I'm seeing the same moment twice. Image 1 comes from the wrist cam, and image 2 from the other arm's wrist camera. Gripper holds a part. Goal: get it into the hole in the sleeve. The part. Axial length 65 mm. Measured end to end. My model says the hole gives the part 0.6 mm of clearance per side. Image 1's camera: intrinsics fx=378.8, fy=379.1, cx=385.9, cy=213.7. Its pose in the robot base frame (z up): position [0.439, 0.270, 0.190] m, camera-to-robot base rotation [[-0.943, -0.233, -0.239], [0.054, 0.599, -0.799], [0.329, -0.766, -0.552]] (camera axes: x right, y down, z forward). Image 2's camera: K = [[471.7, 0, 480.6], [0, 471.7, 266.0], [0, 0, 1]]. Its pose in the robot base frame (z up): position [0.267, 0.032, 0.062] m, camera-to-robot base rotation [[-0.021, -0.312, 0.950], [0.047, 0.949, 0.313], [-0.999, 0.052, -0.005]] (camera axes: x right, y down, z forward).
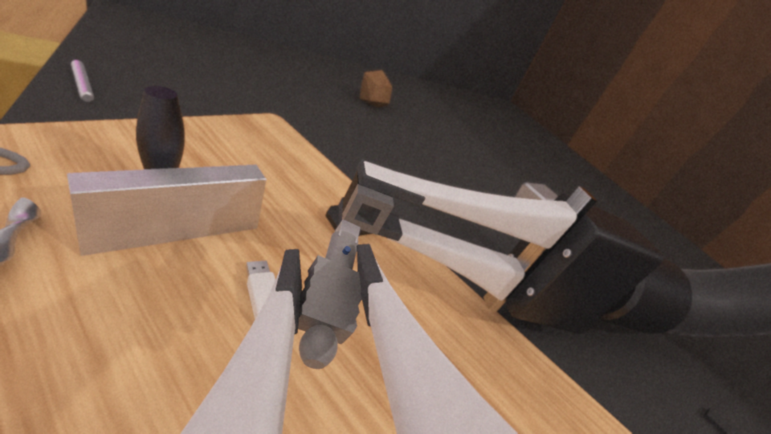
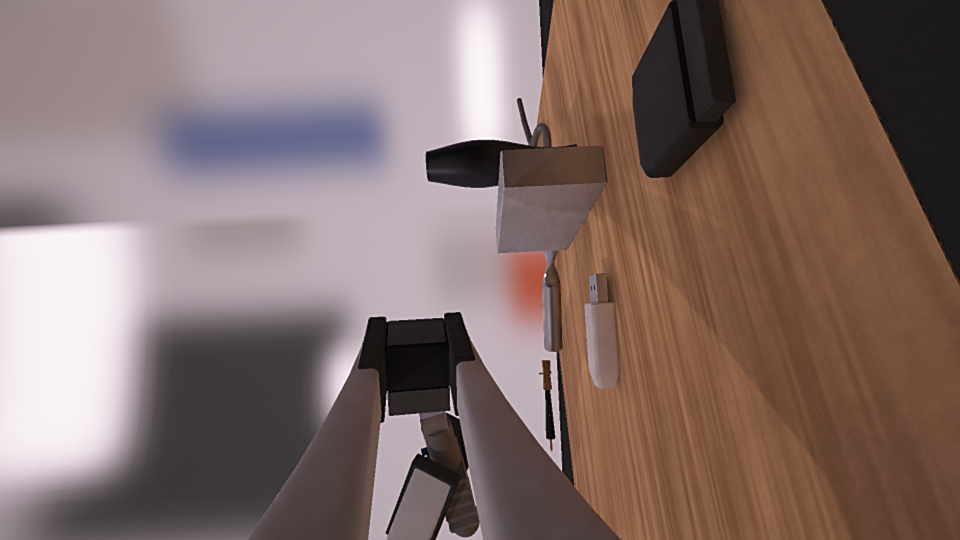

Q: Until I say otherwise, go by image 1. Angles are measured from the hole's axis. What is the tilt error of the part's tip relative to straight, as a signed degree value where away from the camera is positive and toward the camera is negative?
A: -9.0°
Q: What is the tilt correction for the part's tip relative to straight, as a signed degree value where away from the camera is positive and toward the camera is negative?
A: +9.0°
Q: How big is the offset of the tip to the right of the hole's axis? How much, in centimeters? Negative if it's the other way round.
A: -1.0
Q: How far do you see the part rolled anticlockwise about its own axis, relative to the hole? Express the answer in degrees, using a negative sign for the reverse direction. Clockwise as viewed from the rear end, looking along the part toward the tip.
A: -2.7
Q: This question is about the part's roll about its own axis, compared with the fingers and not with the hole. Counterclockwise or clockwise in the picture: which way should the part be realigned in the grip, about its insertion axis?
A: counterclockwise
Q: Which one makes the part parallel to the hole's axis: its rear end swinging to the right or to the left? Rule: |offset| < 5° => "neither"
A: Right
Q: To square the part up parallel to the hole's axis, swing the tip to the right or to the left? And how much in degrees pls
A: Left, 9.5°
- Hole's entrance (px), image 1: x=367, y=214
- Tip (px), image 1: x=347, y=228
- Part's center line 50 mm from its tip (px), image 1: x=324, y=324
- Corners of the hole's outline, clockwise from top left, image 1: x=362, y=203, x=381, y=210, x=372, y=225, x=354, y=219
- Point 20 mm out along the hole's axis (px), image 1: x=369, y=239
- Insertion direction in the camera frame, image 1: [-0.07, -0.56, 0.83]
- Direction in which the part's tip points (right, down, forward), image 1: [0.10, -0.68, 0.73]
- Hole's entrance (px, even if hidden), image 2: x=419, y=396
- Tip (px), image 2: x=430, y=408
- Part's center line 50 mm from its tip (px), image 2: x=460, y=503
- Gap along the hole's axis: 1.1 cm
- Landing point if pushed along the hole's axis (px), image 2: x=429, y=380
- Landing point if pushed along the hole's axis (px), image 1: x=347, y=214
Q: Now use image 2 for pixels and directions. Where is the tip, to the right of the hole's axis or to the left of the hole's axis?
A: Right
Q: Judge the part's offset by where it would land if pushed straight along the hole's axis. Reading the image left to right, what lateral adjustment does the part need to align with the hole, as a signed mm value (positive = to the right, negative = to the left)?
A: -4 mm
